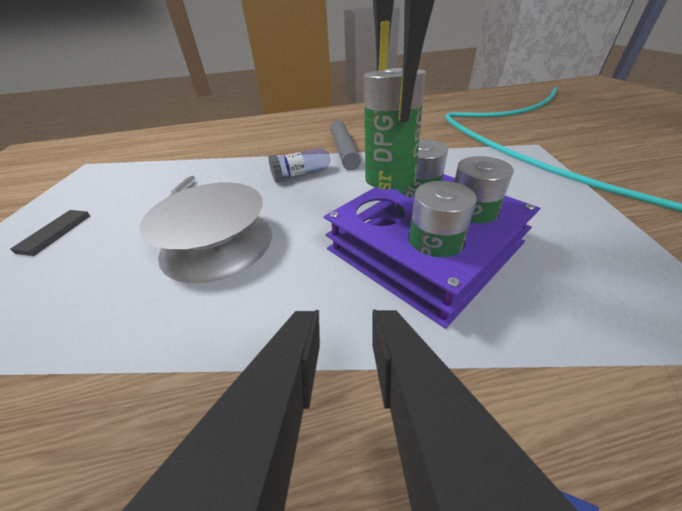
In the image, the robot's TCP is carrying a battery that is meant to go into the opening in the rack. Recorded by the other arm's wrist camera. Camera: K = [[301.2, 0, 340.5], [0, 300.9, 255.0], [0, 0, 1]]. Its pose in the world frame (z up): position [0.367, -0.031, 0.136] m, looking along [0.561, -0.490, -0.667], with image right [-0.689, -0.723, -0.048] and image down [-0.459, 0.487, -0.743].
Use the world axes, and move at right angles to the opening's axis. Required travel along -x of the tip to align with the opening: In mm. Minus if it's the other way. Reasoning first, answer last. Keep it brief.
Move right ≈ -5.2 mm, along [-0.78, -0.62, 0.00]
Move farther from the camera ≈ -2.4 mm, along [0.62, -0.78, 0.00]
x: -5.2 × -0.78 + -2.4 × 0.62 = 2.6 mm
So: -2.6
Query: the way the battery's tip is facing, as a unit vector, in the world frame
[-0.07, 0.05, -1.00]
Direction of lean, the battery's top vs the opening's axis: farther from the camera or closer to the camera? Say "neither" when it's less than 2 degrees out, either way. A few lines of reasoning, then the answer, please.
If it were straight, the battery would be seen about 62° from end-on
It's seen about 67° from end-on
Its top leans 67 - 62 = 5° farther from the camera, so its tip points closer to the camera
So: Farther
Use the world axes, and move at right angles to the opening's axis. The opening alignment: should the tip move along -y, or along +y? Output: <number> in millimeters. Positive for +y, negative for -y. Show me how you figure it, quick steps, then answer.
Move right ≈ -5.2 mm, along [-0.78, -0.62, 0.00]
Move farther from the camera ≈ -2.4 mm, along [0.62, -0.78, 0.00]
y: -5.2 × -0.62 + -2.4 × -0.78 = 5.1 mm
So: 5.1
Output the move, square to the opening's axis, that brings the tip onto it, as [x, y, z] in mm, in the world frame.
[2.6, 5.1, 0.0]
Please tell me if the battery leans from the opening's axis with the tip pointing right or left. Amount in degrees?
Right, 1 degree
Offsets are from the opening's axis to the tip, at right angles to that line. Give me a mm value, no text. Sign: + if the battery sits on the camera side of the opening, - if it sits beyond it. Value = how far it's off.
-2.4
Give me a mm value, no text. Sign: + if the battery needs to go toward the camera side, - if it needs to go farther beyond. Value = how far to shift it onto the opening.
2.4
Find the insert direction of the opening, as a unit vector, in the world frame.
[0.00, 0.00, -1.00]
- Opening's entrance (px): [380, 211]
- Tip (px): [390, 179]
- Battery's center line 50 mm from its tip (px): [393, 95]
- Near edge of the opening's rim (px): [379, 225]
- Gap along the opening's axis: 24.0 mm
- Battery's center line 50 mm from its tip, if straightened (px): [395, 96]
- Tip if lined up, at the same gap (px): [382, 180]
